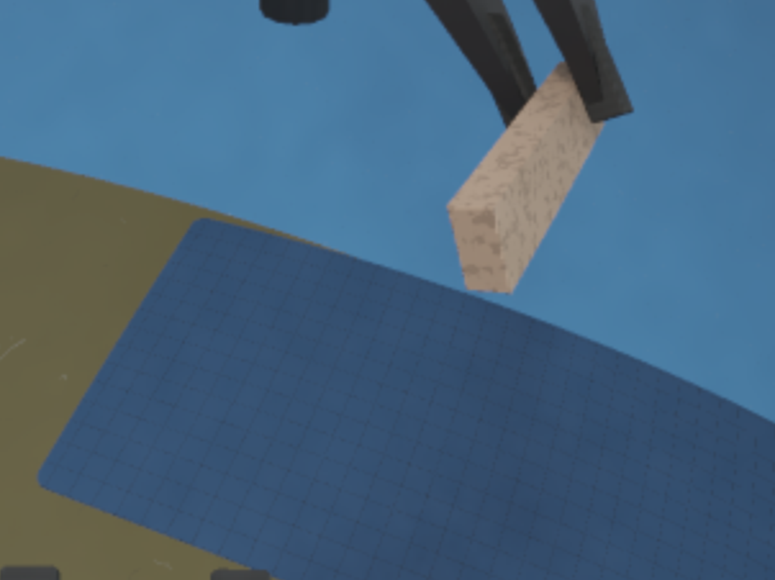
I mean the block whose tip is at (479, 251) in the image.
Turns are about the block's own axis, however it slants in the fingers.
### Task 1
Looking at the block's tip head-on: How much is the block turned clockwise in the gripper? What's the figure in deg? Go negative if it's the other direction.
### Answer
18
